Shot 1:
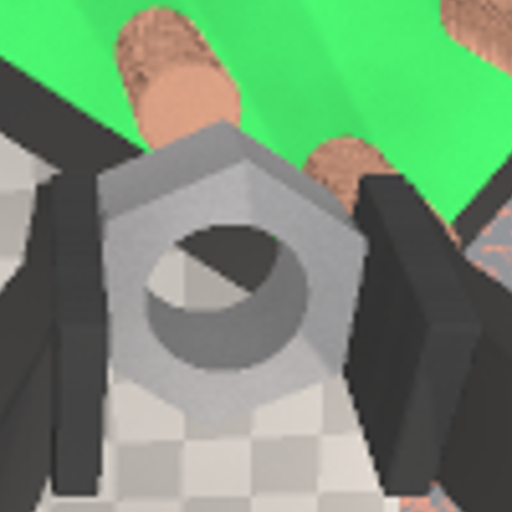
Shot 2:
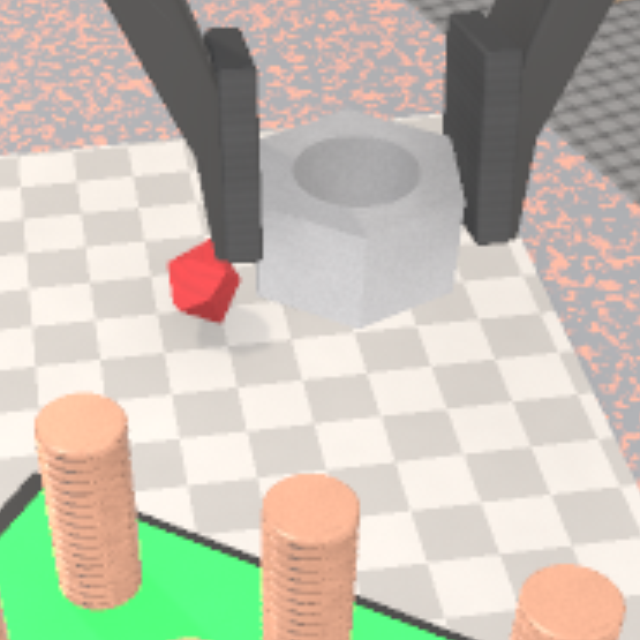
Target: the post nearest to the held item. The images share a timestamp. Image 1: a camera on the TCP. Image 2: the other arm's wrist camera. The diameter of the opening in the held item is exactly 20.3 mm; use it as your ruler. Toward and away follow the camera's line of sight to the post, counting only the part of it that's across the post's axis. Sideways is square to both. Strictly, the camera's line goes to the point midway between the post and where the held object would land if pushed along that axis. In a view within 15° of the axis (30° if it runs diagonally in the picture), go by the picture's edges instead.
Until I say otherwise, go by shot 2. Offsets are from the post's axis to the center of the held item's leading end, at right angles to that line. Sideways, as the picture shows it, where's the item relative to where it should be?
Too far right
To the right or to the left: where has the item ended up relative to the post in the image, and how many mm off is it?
To the right, 5.2 mm
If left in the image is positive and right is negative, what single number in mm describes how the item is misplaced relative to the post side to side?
-5.2 mm
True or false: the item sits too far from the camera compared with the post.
True
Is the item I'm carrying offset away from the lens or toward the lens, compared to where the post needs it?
It's offset away from the lens.
